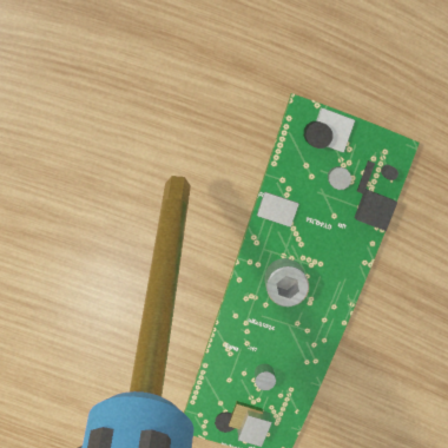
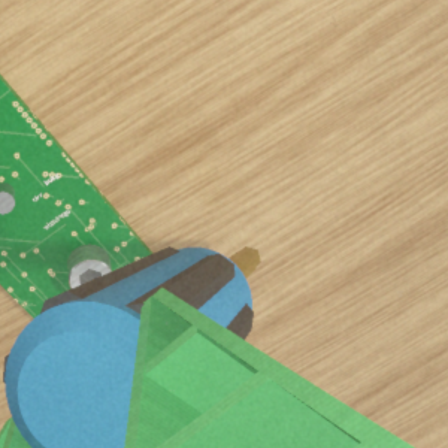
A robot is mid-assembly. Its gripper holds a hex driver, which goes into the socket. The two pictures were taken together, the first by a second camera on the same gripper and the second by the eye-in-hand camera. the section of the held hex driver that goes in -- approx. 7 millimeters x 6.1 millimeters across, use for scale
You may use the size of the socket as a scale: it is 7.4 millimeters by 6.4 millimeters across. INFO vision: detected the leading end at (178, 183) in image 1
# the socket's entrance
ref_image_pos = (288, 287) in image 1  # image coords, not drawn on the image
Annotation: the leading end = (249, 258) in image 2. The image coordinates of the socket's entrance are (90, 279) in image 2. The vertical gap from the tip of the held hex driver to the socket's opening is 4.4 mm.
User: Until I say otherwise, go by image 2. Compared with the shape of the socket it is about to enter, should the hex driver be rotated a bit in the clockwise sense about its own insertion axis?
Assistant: Yes

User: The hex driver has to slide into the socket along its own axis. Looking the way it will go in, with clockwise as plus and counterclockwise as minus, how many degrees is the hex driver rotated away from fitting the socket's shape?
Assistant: -11.8°

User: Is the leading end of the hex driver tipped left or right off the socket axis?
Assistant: right

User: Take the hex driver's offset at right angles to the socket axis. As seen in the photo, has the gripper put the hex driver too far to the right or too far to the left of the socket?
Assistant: It has put it too far to the right.

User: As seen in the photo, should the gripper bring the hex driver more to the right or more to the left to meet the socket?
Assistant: It should bring it more to the left.

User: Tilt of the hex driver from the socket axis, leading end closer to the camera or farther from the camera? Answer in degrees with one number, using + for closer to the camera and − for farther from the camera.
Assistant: -27.8

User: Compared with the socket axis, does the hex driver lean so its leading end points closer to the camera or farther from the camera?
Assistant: farther
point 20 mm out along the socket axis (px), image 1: (296, 310)
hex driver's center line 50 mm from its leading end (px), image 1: (156, 326)
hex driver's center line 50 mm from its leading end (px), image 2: (218, 284)
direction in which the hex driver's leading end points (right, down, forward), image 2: [0.29, -0.05, 0.96]
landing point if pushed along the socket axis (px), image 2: (245, 250)
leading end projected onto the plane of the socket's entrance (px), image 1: (178, 181)

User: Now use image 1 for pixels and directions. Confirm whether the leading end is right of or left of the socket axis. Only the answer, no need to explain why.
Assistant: left

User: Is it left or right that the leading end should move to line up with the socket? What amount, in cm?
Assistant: right, 3.3 cm
